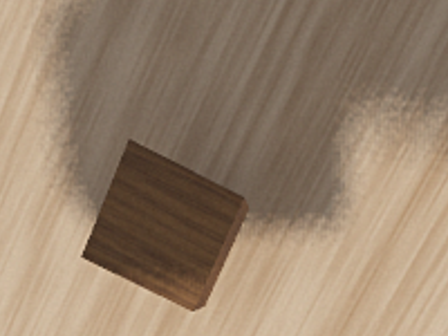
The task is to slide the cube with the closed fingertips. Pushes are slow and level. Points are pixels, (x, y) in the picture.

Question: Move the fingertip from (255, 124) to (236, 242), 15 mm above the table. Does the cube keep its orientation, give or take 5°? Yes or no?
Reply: No
